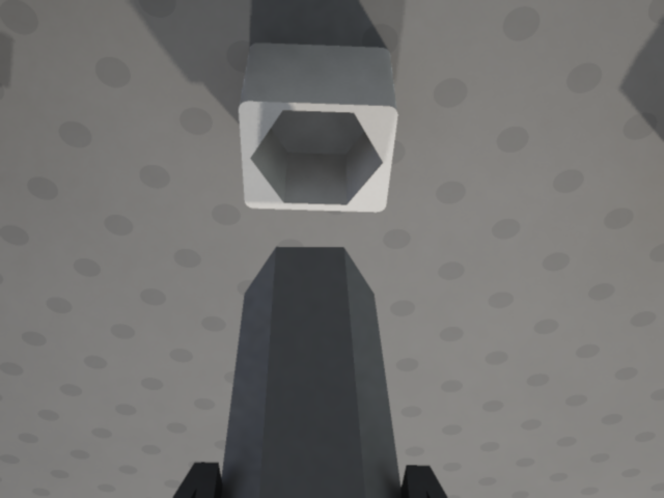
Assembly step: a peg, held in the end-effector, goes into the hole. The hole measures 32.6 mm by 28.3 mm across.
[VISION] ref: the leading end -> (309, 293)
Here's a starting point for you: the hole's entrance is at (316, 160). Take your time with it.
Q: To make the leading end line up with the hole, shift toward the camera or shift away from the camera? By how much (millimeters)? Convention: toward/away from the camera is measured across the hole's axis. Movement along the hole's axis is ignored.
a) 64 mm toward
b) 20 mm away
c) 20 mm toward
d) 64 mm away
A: c
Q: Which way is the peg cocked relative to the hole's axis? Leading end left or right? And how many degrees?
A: left, 1°
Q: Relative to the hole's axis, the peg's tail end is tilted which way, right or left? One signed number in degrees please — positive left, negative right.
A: -1
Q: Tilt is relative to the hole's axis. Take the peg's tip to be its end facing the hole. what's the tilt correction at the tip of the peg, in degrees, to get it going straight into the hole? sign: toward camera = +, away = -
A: +11°
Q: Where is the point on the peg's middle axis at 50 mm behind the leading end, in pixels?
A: (310, 467)
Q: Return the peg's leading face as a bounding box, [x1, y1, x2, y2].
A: [248, 246, 370, 336]
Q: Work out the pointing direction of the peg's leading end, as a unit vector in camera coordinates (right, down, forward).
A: [-0.03, -0.56, 0.83]
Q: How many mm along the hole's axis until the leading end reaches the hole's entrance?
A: 26 mm
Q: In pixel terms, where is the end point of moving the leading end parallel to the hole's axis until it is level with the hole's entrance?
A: (311, 220)
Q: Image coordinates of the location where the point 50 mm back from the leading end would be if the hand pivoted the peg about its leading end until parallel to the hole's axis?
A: (303, 497)
